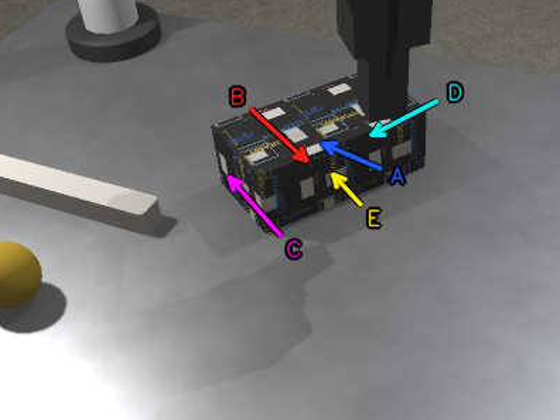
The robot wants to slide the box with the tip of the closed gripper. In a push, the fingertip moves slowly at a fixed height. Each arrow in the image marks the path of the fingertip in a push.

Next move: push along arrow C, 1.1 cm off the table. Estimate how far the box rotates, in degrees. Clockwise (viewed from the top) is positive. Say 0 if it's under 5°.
42
